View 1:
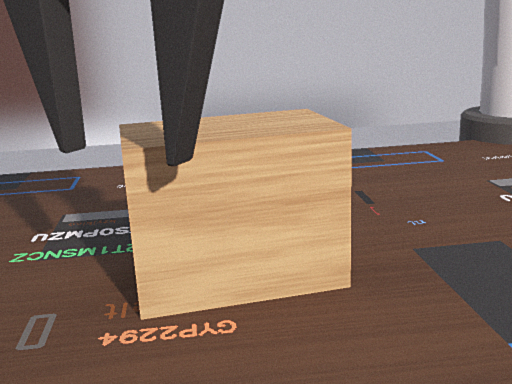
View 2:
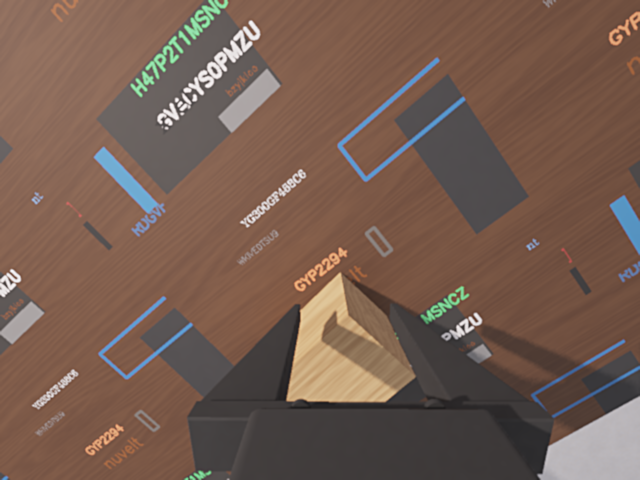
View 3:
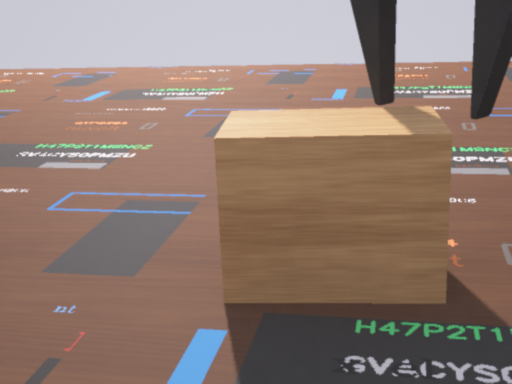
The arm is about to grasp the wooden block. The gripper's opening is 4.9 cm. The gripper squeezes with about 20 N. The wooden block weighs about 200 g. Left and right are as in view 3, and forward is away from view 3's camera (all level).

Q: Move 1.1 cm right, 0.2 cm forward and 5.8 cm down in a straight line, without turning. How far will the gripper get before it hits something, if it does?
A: All the way
